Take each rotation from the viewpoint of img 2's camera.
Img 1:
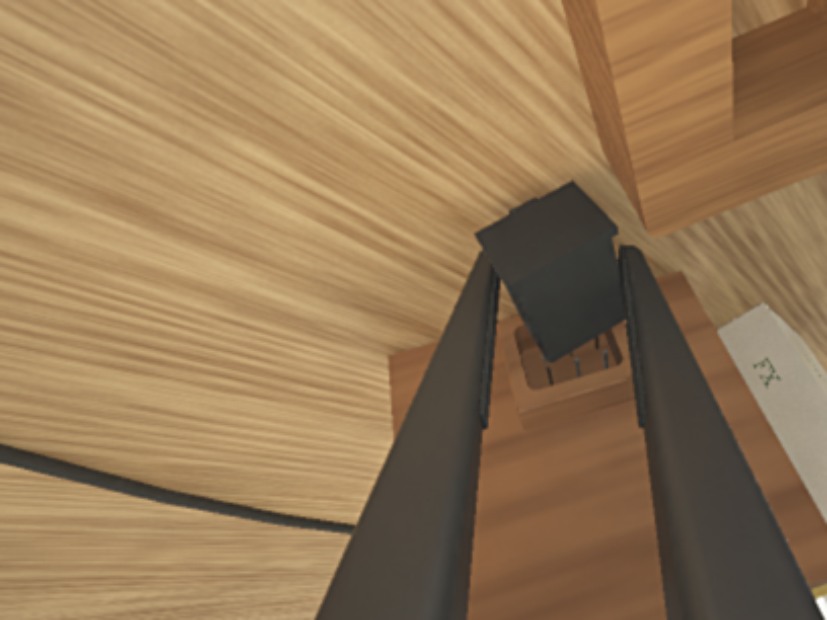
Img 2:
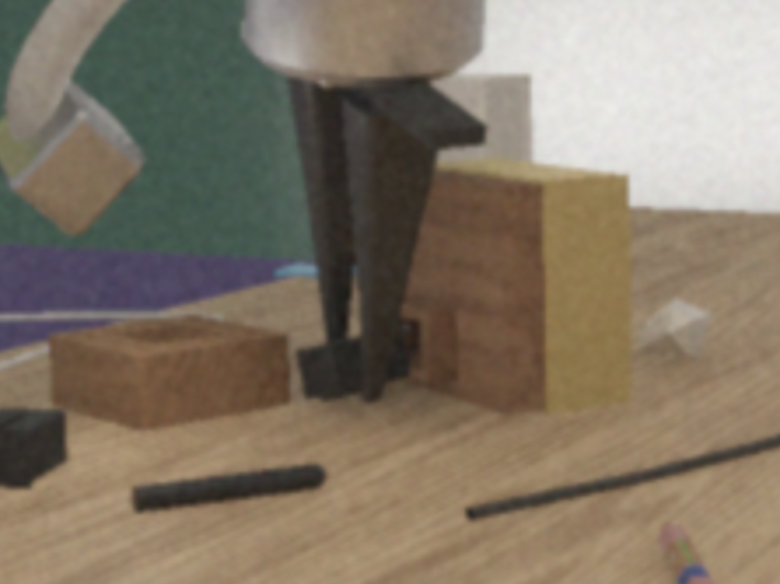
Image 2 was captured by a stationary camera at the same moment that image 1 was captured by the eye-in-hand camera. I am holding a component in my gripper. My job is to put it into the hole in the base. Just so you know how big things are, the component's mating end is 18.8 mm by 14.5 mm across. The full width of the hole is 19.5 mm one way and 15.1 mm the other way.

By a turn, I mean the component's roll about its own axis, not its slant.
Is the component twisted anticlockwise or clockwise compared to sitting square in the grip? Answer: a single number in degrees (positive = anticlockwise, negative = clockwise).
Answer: 27.1
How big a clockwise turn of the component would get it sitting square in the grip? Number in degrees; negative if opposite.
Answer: 27.1
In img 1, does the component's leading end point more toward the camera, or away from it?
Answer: Away
